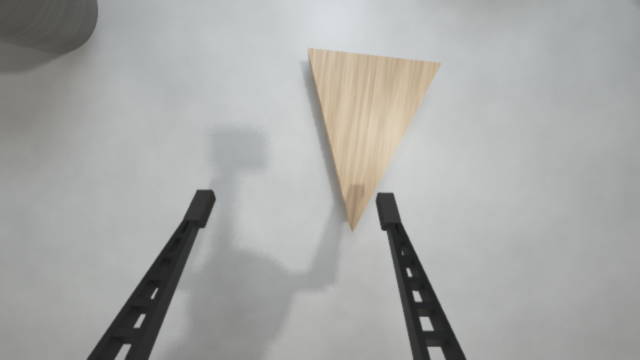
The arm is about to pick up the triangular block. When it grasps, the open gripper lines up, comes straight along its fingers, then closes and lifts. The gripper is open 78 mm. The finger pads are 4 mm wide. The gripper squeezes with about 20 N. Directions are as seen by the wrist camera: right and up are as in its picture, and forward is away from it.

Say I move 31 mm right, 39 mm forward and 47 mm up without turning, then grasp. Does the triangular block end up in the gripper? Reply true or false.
true

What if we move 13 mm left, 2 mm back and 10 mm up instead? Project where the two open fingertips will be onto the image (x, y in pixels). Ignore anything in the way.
(186, 174) and (350, 177)

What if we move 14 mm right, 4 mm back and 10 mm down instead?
(242, 217) and (408, 219)

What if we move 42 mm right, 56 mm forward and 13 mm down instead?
(307, 209) and (419, 211)

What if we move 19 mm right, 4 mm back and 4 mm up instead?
(253, 186) and (419, 189)
